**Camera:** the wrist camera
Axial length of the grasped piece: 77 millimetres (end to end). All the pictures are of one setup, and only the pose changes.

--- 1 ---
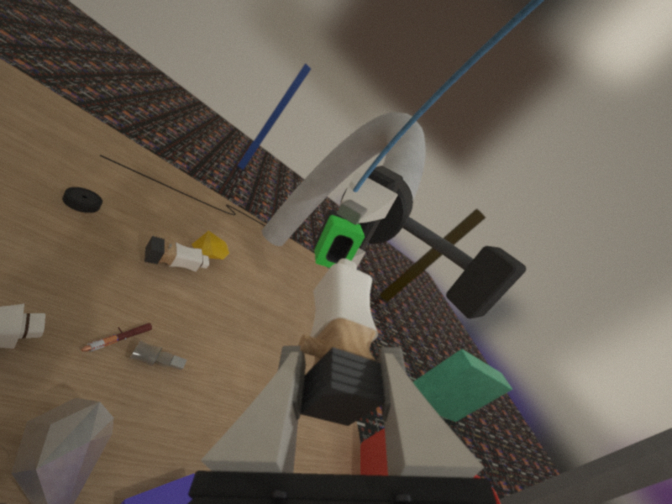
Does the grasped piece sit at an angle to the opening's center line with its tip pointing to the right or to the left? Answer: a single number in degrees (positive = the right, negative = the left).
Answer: 8
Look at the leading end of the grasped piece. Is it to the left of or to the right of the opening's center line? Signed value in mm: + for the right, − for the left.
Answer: -1.2
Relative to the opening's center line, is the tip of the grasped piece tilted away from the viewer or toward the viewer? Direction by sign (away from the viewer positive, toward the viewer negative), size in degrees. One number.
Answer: -4
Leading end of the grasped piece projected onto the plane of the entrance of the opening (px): (338, 252)

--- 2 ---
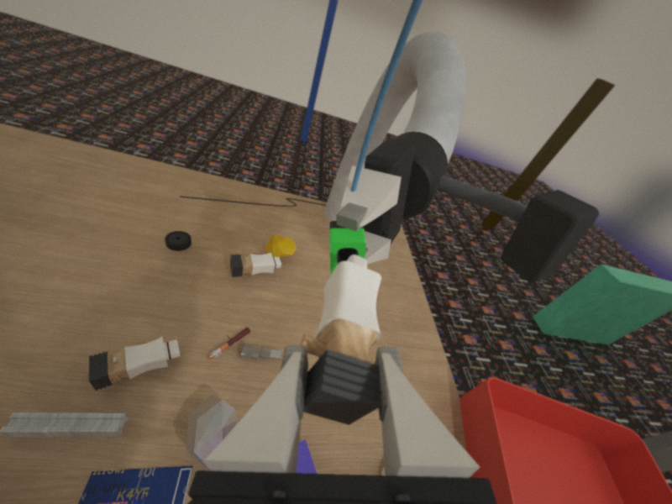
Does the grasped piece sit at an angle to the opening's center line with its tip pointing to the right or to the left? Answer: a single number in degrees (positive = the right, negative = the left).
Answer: 8
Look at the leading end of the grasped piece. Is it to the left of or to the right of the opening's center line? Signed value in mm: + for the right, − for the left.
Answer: 3.5
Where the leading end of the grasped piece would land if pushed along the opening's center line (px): (352, 248)

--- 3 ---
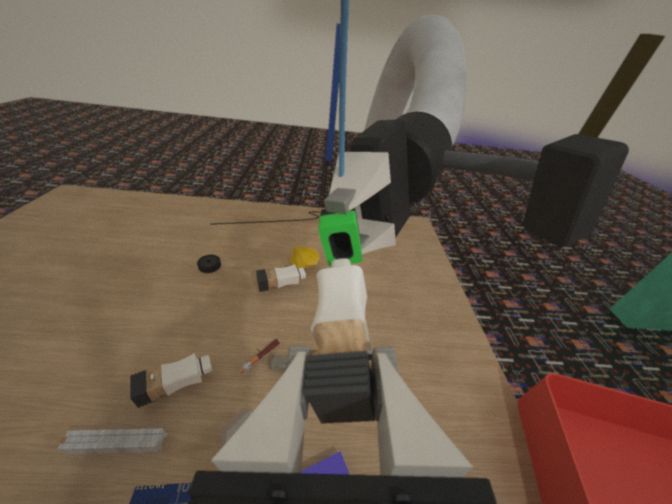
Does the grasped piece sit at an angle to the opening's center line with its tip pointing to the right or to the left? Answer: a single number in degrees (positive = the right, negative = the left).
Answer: 0
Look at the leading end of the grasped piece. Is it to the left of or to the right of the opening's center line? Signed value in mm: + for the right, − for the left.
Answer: 1.1
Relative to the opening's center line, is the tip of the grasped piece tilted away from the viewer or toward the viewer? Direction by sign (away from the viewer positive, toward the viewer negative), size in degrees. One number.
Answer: 0
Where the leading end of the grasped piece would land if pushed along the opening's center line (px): (342, 254)

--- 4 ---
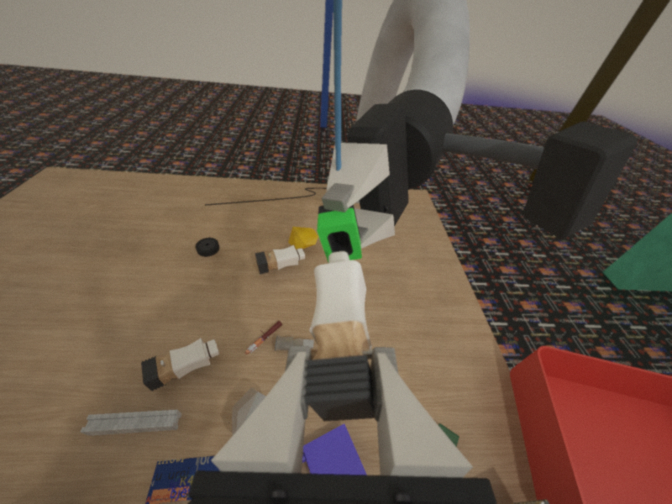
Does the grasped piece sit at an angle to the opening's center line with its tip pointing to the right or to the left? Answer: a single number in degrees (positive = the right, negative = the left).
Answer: 0
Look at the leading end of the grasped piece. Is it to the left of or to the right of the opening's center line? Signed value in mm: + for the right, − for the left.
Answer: 0.0
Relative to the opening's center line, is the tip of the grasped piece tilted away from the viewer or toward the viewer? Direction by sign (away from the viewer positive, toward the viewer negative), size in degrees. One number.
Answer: 0
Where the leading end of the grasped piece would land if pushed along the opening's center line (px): (340, 244)

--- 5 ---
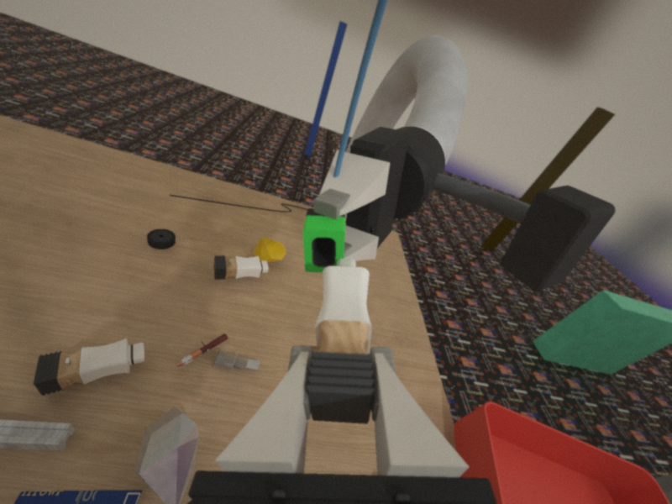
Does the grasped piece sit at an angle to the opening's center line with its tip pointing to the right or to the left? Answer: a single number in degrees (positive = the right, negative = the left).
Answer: 2
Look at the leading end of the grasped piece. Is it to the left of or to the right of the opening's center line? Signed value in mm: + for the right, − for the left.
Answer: 13.4
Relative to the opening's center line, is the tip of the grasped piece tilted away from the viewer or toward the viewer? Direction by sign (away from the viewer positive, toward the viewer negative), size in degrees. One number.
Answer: 0
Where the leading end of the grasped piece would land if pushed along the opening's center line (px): (346, 269)
